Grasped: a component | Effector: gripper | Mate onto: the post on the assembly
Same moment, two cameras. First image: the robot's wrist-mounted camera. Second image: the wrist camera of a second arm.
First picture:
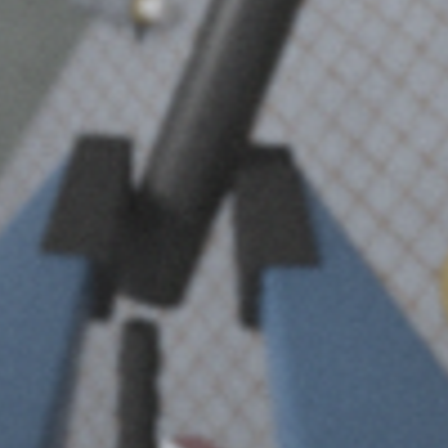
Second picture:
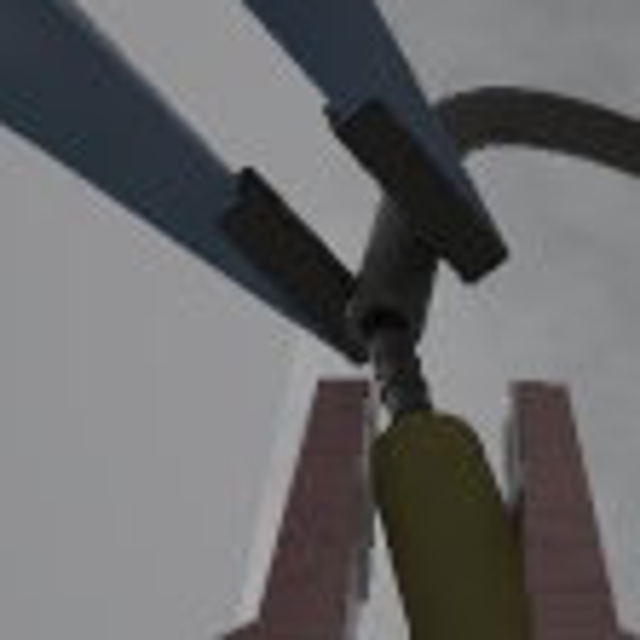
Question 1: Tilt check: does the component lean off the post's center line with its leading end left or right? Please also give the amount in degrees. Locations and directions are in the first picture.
Left, 18°
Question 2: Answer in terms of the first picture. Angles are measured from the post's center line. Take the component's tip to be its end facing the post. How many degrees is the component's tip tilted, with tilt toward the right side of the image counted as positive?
-18°
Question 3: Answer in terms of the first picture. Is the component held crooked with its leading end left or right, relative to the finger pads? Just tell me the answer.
Left
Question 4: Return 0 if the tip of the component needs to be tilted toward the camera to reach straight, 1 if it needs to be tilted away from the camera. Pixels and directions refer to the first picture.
1
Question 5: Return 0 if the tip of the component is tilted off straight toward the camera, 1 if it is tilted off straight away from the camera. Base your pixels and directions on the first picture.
0
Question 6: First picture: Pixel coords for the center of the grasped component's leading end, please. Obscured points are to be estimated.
(141, 291)
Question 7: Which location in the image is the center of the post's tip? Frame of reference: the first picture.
(140, 324)
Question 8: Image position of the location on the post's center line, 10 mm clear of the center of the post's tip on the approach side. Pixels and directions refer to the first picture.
(143, 247)
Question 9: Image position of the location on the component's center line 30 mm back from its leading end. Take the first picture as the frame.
(234, 58)
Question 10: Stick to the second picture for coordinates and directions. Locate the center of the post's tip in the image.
(389, 342)
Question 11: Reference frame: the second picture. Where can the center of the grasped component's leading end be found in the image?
(384, 326)
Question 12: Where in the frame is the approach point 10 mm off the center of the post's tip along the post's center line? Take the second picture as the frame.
(377, 305)
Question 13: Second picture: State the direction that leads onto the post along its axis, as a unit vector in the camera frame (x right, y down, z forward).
[0.20, 0.48, -0.86]
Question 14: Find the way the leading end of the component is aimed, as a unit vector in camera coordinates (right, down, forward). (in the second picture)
[-0.10, 0.59, -0.80]
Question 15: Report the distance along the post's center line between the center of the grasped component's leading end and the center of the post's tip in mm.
4 mm
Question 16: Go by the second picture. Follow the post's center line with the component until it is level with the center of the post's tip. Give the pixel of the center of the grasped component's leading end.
(389, 342)
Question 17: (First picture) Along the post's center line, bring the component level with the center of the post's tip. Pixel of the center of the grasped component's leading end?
(140, 324)
